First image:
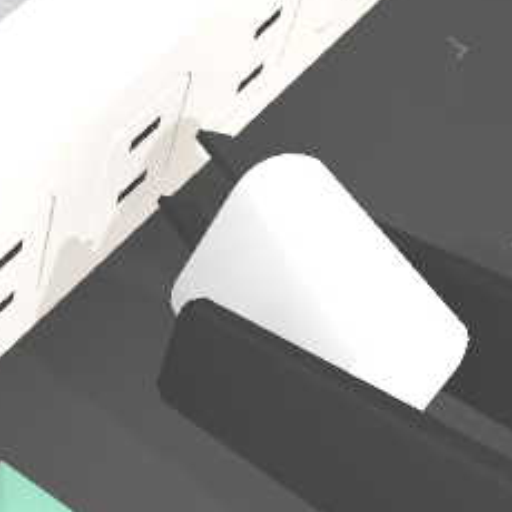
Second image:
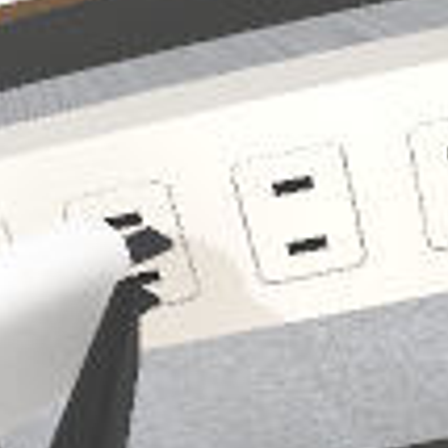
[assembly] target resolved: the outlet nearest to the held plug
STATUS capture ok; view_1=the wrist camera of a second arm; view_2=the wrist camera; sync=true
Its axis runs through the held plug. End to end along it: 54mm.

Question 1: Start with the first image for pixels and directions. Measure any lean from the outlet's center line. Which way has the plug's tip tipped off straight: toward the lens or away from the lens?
Away from the lens, by 30°.
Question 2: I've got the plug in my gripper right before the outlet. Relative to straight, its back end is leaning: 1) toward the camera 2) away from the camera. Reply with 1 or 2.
1
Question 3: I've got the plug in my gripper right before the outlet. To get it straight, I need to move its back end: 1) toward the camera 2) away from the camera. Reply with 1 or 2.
2
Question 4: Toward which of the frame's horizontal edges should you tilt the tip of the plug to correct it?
Toward the bottom edge
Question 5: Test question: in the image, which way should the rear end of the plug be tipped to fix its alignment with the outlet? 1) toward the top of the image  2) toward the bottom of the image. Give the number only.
1
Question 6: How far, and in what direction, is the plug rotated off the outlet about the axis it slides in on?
28 degrees clockwise
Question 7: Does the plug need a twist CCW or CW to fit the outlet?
It needs a 28° twist CCW.
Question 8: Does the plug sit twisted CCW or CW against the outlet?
It sits twisted 28° CW.
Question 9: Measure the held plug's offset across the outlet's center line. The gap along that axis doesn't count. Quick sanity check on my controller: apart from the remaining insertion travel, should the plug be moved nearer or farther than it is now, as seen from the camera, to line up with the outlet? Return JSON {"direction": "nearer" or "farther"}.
{"direction": "nearer"}
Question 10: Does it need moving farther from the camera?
No.
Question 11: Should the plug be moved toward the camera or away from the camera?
toward the camera
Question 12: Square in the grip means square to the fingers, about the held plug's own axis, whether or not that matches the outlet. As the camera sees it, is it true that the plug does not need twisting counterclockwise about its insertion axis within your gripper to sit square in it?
No
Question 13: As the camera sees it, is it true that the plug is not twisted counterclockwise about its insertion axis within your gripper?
Yes
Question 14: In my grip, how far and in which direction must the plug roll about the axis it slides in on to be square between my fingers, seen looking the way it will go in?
14° counterclockwise
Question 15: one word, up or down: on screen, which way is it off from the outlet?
up
